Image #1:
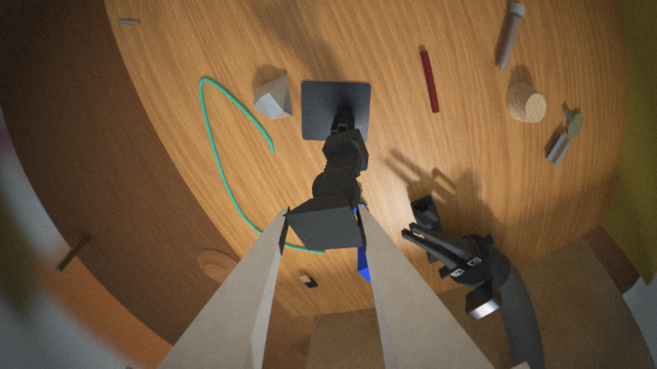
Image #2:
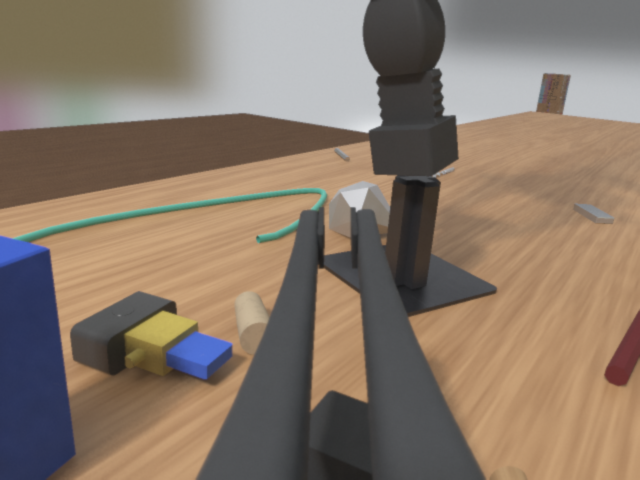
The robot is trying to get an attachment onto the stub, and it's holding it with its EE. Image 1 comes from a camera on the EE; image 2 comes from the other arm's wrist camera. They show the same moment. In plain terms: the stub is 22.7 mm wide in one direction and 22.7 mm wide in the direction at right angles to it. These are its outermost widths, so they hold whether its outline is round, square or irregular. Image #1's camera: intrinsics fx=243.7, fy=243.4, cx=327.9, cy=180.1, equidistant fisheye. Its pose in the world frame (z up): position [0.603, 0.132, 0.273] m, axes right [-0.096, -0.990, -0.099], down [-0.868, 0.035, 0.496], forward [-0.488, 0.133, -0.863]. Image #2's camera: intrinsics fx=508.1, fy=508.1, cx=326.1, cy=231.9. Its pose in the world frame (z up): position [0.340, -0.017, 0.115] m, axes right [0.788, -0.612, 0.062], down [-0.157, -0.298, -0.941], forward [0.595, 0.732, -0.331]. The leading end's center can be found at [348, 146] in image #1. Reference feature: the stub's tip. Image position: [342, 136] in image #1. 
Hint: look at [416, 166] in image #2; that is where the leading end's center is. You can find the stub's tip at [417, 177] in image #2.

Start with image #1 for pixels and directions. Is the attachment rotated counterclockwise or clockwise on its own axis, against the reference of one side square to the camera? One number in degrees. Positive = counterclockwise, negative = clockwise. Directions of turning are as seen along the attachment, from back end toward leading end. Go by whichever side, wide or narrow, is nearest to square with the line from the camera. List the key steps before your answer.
Across its leading end, its midline runs from [332, 149] to [364, 142]
Square to the camera, that would run from [331, 142] to [364, 150]
So it's rolled about 32° counterclockwise
=> 32

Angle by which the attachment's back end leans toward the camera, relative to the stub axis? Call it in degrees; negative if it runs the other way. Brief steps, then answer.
If it were straight, the attachment would be seen about 22° from end-on
It's seen about 33° from end-on
Its back end leans 33 - 22 = 11° away from the camera, so its leading end points toward the camera
=> -11

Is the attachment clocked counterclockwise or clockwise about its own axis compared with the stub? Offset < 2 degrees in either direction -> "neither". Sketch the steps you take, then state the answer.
Across its leading end, its midline runs from [332, 149] to [364, 142]
Matched to the stub, that would run from [331, 144] to [365, 148]
So it's rolled about 22° counterclockwise
=> Counterclockwise

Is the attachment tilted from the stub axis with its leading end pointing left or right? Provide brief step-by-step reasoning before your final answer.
Leading end at [348, 146]
50 mm back along its center line: [339, 181]
If it were straight, that would be at [346, 171]
The difference has a component of 6.2 px left
At about 1.36 px/mm, that's 6.2 / 1.36 = 4.6 mm
Its back end leans asin(4.6 / 50) = 5° that way, so its leading end points right
=> Right

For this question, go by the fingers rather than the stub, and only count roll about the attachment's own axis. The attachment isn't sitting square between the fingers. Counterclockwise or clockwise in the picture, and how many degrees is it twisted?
Counterclockwise, 21°

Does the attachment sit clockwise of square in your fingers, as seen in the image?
No

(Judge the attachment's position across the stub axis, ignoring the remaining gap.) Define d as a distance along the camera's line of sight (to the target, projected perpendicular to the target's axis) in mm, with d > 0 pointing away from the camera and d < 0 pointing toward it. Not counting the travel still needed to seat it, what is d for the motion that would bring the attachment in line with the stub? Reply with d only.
-6.7

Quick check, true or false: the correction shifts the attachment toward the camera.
True

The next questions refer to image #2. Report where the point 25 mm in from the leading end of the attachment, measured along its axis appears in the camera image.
[411, 113]

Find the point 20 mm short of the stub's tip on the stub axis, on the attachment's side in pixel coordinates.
[422, 136]

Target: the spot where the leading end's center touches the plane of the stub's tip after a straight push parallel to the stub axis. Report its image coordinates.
[414, 181]

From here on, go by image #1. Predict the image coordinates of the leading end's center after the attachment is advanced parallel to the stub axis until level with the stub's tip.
[348, 143]
